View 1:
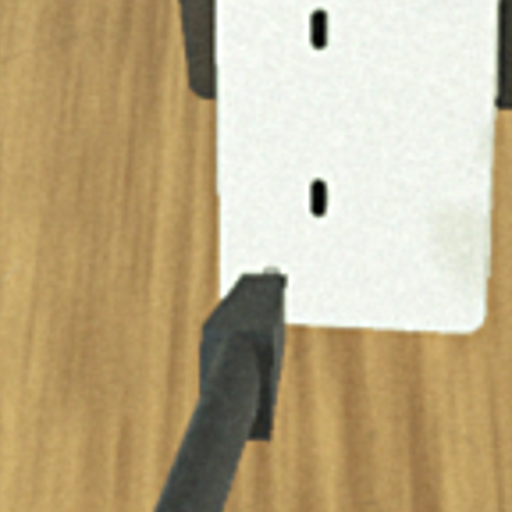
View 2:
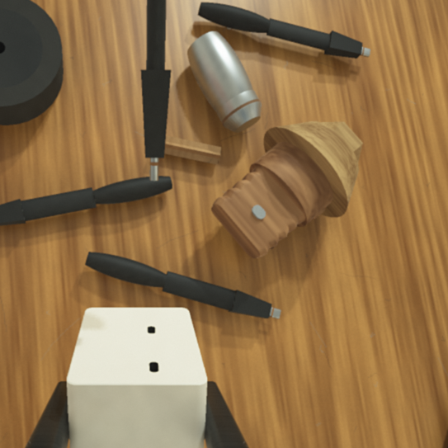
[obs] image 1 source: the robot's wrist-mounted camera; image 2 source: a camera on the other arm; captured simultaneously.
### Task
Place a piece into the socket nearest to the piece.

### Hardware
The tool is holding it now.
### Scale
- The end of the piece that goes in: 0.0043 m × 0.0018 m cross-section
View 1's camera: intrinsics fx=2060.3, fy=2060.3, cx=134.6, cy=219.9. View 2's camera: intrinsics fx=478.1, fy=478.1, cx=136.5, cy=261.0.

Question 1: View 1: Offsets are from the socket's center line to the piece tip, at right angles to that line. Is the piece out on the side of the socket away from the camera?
No
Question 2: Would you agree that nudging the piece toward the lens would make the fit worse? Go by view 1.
Yes
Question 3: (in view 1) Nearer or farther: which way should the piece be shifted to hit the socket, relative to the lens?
Farther
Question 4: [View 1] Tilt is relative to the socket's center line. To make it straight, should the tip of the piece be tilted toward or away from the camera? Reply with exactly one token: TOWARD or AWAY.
TOWARD
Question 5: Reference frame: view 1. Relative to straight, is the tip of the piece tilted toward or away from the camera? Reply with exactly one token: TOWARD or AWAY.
AWAY
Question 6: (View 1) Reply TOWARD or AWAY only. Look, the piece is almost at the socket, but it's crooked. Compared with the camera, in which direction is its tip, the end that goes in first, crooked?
AWAY
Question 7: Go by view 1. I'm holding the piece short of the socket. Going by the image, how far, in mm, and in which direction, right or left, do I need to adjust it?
1.7 mm, right
